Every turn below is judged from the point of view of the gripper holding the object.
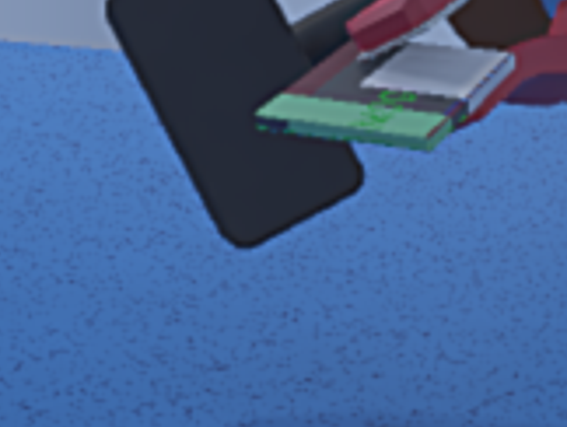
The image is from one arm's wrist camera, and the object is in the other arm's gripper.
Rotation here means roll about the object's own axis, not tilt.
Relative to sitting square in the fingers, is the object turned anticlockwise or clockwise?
anticlockwise
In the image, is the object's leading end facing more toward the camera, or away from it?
toward
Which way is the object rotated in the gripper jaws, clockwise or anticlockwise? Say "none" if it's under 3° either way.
anticlockwise
